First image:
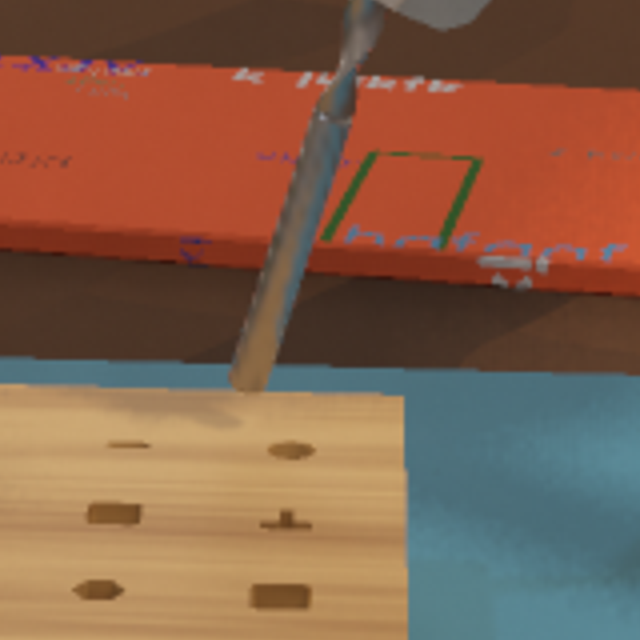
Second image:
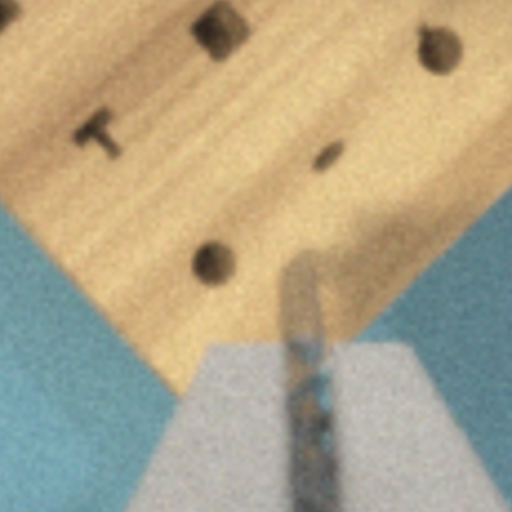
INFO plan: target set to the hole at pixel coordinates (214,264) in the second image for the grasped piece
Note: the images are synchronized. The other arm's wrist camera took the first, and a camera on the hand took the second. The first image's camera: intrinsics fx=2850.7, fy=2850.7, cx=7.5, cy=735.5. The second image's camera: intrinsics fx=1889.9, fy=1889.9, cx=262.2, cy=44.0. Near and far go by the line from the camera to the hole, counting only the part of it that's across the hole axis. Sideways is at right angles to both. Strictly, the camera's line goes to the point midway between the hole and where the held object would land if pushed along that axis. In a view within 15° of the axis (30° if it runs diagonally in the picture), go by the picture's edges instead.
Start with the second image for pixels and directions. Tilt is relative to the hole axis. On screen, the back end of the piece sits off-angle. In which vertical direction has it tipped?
Down

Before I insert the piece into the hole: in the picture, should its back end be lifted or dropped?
Lifted

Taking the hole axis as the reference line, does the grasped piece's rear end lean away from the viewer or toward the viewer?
toward

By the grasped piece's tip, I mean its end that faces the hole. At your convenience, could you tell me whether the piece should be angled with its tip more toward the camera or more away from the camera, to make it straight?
Toward

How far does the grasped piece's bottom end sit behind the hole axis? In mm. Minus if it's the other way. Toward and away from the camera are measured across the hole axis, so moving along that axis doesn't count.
5.5

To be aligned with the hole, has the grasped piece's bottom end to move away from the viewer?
no

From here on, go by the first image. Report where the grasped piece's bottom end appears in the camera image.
[245, 386]

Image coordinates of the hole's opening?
[291, 450]

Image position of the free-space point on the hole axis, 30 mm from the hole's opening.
[304, 57]

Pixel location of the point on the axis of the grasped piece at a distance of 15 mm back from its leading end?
[302, 210]

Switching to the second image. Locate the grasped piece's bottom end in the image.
[297, 277]

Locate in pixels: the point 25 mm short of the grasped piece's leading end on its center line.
[304, 367]

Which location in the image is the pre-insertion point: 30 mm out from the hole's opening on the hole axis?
[324, 316]

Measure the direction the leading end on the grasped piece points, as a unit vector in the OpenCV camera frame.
[0.00, -0.11, 0.99]

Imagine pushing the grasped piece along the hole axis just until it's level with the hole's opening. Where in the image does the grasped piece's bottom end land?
[285, 272]

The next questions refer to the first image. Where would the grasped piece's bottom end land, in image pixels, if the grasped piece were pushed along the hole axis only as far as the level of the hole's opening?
[244, 427]

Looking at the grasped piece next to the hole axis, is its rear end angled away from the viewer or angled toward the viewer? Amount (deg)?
toward, 5.4°
